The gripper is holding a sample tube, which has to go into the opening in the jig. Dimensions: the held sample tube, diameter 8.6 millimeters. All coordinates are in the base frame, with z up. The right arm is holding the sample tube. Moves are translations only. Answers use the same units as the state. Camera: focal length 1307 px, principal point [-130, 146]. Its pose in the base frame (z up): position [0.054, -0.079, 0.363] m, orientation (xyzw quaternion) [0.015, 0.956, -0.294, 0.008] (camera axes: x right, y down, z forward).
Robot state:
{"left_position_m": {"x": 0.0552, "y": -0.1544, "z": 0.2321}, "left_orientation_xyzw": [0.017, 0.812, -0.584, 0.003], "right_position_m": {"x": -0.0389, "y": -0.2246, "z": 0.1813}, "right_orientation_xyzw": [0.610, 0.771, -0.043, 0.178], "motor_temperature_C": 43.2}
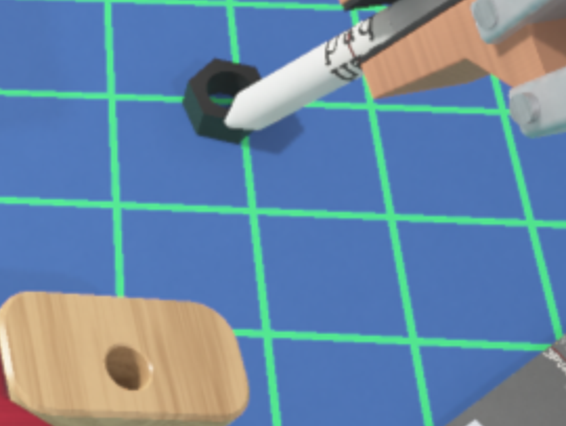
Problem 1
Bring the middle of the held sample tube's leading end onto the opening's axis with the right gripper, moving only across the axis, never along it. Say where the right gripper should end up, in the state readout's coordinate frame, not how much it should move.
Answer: {"x": -0.0463, "y": -0.2029, "z": 0.1794}
